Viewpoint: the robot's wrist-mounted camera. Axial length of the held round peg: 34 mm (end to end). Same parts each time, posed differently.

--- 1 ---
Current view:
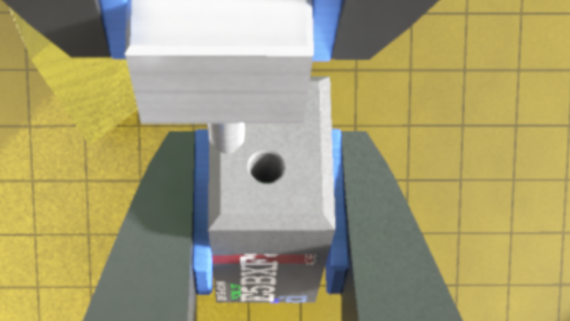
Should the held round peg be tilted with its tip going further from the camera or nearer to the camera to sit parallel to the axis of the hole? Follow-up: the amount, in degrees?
0°
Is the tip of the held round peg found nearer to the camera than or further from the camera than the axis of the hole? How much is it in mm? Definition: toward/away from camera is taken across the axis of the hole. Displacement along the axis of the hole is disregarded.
Nearer, 0.7 mm
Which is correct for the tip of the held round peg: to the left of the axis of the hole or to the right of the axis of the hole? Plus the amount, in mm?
Left, 5.1 mm
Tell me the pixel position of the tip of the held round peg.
(226, 144)

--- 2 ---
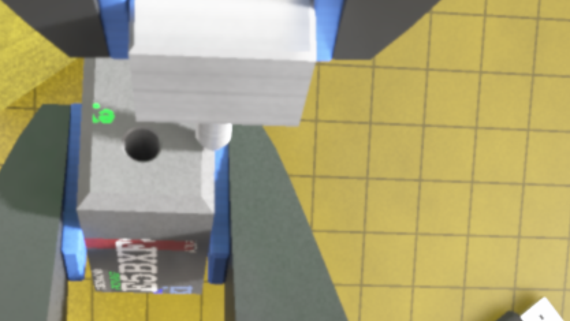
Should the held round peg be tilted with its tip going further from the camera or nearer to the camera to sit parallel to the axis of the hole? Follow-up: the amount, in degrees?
Nearer, 1°
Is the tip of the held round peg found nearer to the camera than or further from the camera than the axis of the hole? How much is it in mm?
Further, 0.5 mm
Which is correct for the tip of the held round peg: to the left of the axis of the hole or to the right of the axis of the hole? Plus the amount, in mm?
Right, 8.6 mm
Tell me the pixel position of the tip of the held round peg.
(212, 142)

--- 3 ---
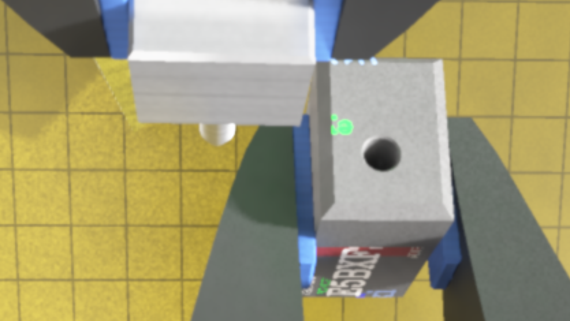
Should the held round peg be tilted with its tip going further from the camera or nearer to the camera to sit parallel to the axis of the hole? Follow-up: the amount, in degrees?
Nearer, 2°
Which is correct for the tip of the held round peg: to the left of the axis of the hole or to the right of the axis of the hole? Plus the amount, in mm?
Left, 20.5 mm
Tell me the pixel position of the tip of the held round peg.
(216, 136)

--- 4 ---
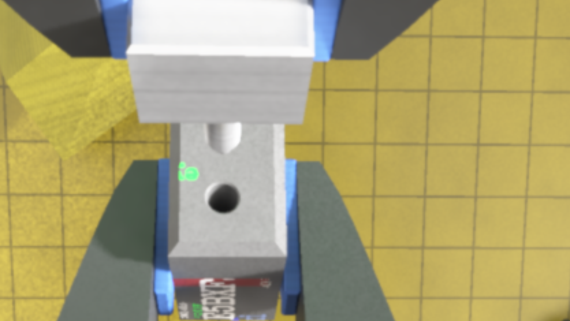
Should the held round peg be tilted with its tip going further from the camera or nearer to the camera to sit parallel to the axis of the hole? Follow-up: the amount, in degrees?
0°
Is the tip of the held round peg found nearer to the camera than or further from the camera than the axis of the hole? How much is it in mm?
0.0 mm
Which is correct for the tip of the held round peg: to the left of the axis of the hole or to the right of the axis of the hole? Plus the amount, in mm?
0.0 mm
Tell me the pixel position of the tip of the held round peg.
(222, 145)

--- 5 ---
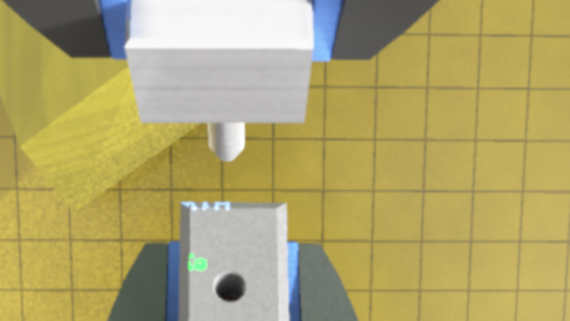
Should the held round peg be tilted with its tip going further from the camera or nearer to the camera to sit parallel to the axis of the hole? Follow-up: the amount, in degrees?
Further, 2°
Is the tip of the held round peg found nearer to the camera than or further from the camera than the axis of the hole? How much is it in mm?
Further, 8.4 mm
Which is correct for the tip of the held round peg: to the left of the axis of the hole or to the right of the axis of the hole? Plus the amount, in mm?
Left, 0.5 mm
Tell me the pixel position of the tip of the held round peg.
(226, 152)

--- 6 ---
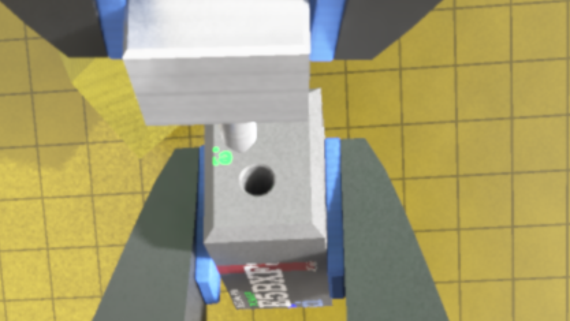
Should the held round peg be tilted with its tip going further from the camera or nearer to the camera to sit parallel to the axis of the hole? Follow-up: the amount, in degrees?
Nearer, 1°
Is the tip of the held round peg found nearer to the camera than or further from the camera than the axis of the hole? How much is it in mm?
Nearer, 0.5 mm
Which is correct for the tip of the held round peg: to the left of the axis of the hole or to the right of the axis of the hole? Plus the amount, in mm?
Left, 0.9 mm
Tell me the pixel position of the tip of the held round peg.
(239, 143)
